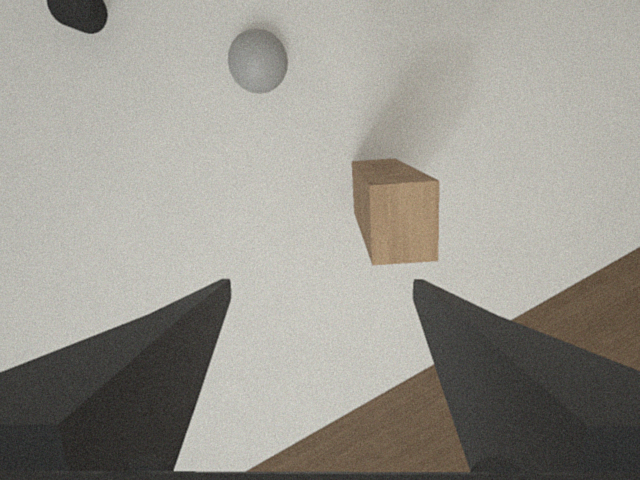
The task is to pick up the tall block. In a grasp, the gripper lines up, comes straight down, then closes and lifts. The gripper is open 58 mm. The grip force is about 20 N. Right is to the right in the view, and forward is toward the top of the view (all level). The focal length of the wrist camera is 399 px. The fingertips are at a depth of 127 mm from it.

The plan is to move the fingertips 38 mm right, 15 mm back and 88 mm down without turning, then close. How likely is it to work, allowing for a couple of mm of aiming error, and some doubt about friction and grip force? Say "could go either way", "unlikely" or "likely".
likely

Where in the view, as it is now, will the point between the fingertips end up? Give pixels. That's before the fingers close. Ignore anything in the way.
(392, 248)
